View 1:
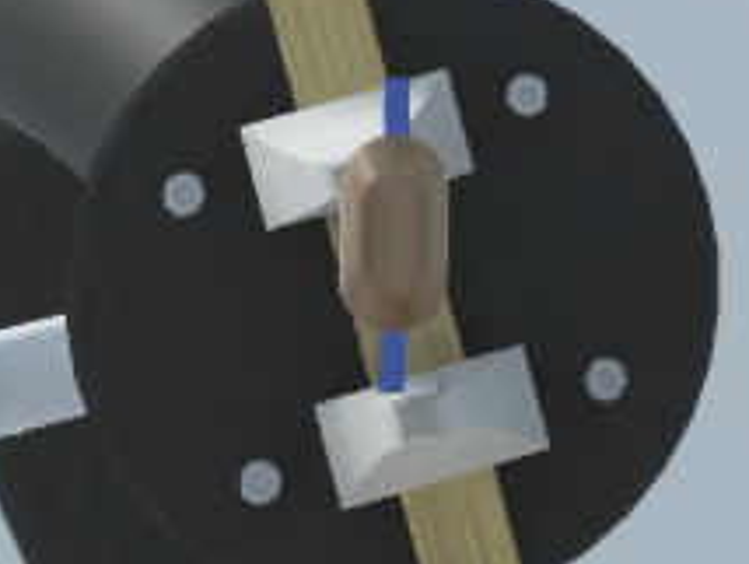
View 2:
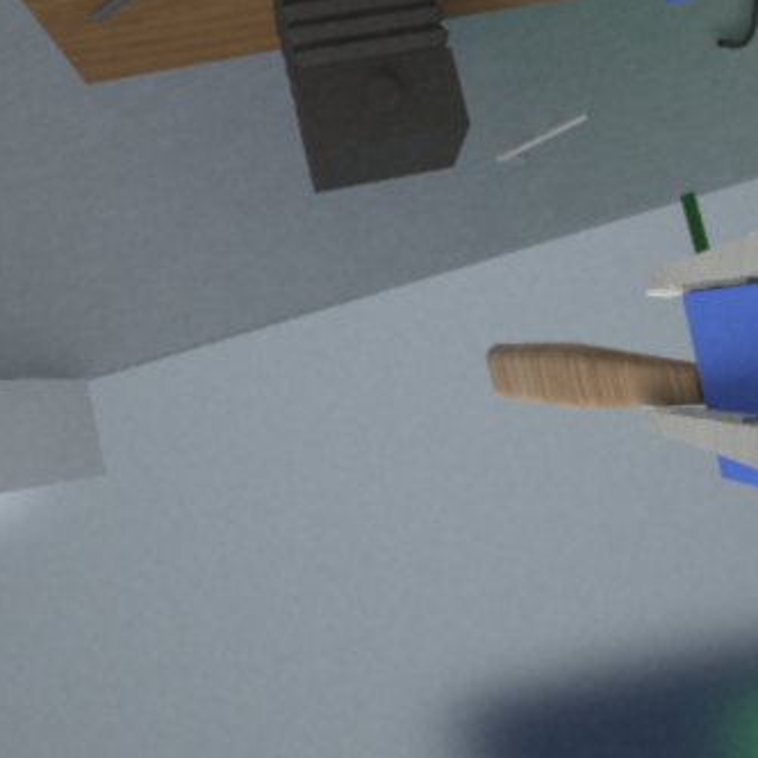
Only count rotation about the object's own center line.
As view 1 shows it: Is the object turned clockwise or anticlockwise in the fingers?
Clockwise

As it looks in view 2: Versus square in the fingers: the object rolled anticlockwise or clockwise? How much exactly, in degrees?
16° anticlockwise

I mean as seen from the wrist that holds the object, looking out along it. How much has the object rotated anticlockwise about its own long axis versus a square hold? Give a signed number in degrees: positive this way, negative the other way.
16

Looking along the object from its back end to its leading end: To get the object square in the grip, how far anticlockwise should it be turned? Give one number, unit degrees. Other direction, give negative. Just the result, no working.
-16
